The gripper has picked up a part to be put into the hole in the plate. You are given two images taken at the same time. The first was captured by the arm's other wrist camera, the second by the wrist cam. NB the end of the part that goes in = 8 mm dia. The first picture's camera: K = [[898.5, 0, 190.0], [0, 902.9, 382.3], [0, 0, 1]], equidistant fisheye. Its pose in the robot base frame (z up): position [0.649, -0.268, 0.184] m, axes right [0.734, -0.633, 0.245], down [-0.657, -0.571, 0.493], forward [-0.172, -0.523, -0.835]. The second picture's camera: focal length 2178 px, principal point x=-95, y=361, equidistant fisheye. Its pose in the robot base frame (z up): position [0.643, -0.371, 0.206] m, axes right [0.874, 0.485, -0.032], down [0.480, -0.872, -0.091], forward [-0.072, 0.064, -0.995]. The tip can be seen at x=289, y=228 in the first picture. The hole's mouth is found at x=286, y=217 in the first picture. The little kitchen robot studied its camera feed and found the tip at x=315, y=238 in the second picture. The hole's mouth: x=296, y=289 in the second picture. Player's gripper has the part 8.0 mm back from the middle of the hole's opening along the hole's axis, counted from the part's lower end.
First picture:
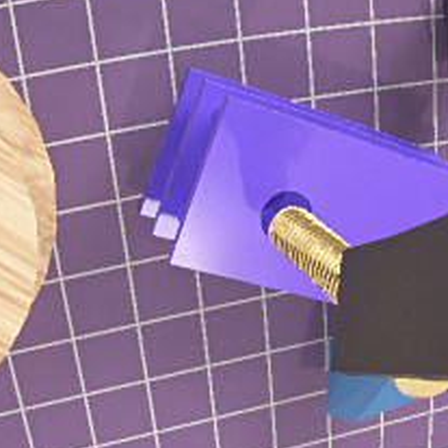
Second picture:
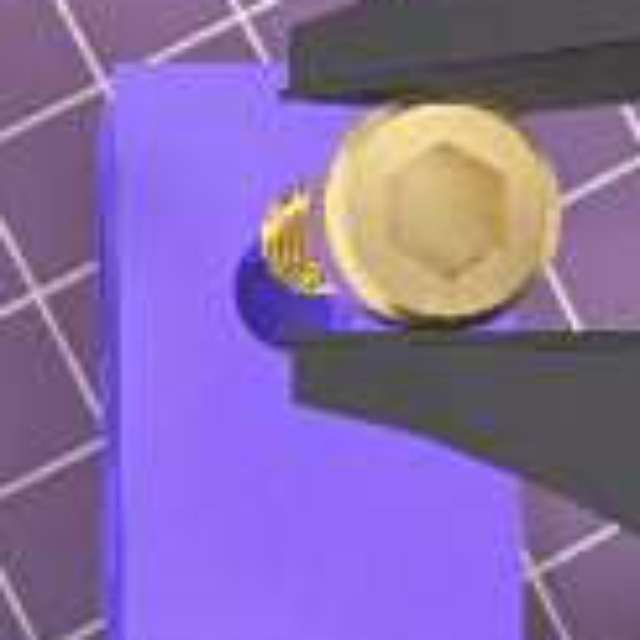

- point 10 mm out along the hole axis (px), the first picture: x=307, y=237
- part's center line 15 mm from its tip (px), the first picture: x=333, y=265
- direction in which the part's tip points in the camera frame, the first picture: [-0.35, -0.51, 0.79]
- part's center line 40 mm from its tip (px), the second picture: x=434, y=212
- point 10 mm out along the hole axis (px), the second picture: x=317, y=272
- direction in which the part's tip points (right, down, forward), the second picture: [0.03, -0.02, 1.00]
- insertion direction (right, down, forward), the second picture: [0.03, 0.09, 1.00]
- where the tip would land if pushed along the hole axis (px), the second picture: x=298, y=254
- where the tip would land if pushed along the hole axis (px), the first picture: x=273, y=211
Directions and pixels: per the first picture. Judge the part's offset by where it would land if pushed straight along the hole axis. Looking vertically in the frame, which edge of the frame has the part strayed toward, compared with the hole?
The top edge
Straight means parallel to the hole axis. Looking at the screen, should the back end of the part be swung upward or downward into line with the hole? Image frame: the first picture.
upward
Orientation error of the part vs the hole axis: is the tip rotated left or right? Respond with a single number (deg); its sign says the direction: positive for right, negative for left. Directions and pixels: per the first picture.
-6.1
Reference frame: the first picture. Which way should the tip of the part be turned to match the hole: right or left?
Right
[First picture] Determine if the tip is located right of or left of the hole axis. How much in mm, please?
left, 2.4 mm
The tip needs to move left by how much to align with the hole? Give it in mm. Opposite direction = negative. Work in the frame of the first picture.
-2.4
